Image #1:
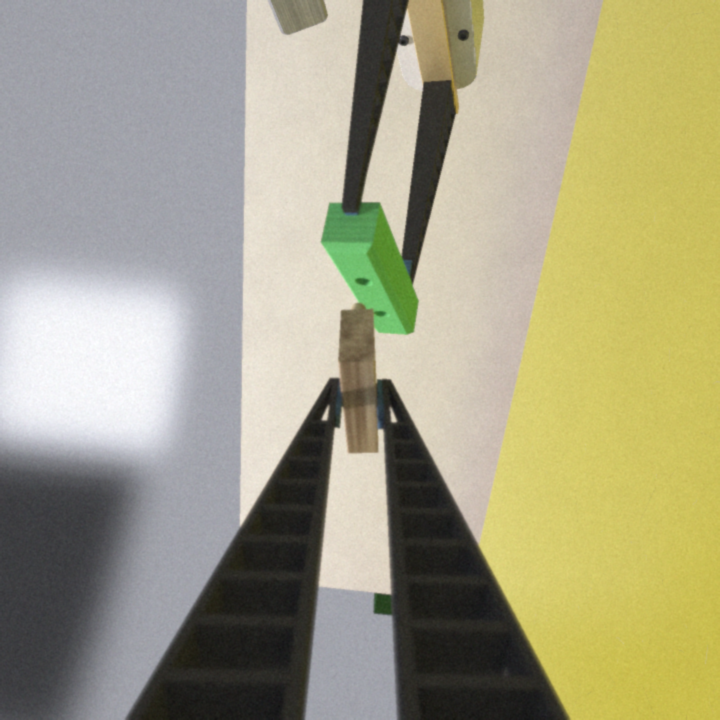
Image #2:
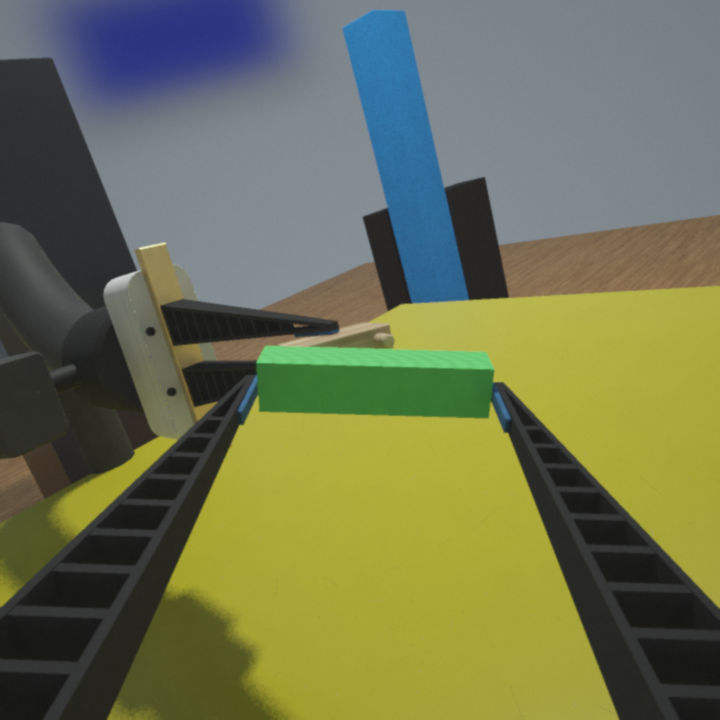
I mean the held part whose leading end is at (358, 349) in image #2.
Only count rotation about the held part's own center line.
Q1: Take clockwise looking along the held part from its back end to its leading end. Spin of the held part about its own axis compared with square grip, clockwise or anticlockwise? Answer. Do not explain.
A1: Anticlockwise
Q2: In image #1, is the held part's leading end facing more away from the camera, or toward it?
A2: Away
